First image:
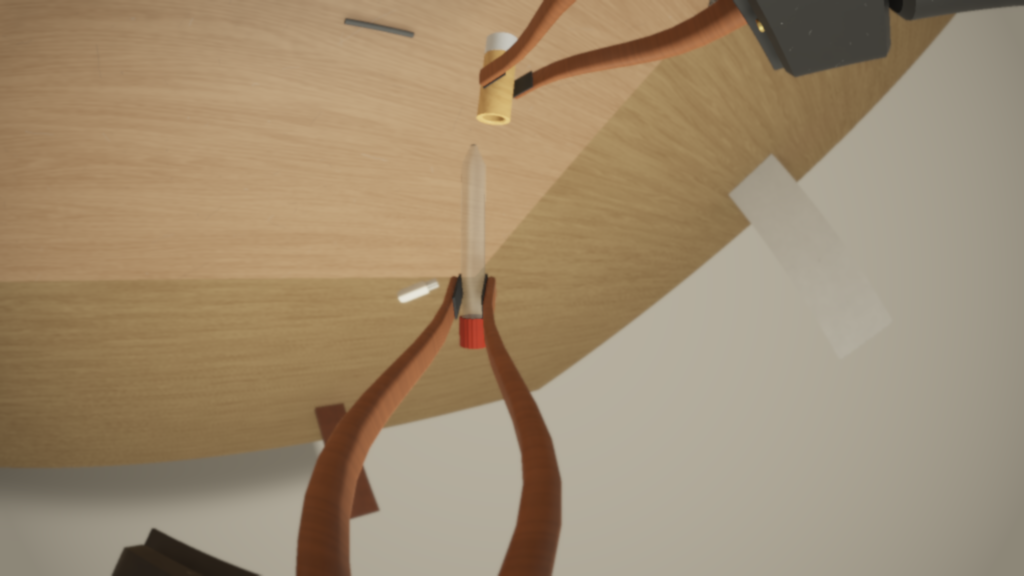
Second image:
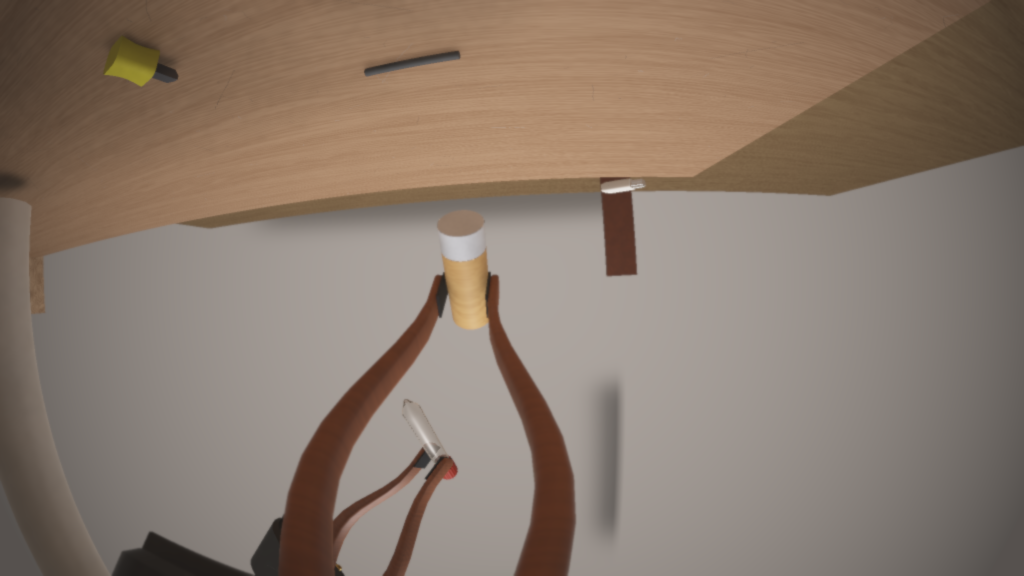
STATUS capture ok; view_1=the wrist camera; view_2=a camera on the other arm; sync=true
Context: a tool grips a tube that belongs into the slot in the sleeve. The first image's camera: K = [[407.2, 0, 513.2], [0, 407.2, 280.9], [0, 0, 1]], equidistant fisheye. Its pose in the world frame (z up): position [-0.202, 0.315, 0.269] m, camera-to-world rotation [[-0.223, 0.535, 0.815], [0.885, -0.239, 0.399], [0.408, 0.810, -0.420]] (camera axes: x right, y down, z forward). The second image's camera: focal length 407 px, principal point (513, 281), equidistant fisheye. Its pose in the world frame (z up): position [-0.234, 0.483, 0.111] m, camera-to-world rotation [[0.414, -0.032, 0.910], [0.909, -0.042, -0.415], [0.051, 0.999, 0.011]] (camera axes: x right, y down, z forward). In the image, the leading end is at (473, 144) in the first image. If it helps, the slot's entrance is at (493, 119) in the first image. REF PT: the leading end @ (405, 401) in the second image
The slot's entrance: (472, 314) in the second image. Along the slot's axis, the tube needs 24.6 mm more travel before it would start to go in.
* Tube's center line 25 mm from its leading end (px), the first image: (473, 210)
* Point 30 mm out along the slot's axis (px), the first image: (487, 179)
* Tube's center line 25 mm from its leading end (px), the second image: (422, 429)
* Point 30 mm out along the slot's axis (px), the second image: (478, 358)
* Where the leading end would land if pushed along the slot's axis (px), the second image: (391, 367)
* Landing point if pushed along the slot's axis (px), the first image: (480, 85)
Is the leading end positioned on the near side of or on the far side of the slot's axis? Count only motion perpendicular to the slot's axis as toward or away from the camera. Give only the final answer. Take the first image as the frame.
Near side
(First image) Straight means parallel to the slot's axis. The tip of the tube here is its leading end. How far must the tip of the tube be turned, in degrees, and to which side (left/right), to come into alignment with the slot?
5.1 degrees, right
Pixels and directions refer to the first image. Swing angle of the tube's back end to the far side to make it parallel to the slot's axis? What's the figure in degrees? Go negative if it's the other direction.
-2.0
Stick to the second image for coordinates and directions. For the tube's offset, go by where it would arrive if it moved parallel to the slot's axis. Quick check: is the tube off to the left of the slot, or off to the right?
It's off to the left.
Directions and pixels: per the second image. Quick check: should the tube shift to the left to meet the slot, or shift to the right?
It should shift to the right.
